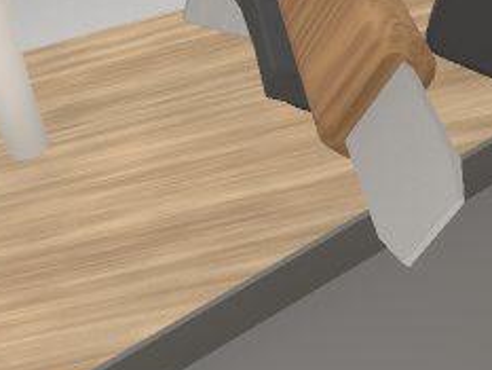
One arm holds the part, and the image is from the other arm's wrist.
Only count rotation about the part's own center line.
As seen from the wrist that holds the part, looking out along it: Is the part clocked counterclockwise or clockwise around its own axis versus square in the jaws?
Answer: Counterclockwise
